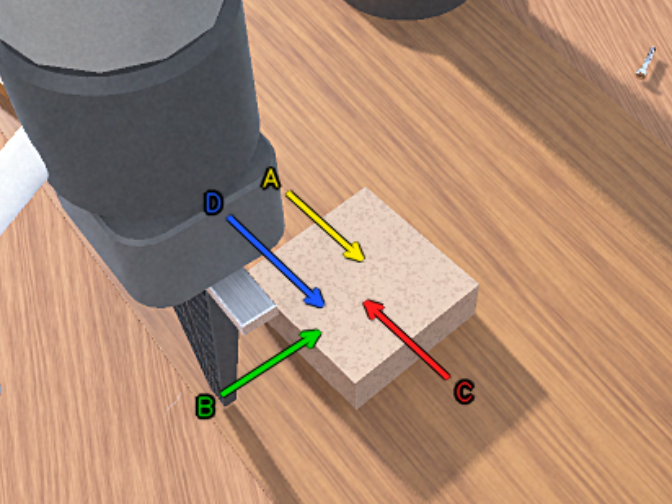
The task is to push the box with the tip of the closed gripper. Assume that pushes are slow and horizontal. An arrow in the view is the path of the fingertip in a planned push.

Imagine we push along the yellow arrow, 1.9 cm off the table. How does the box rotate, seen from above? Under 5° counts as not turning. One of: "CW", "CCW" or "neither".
CW
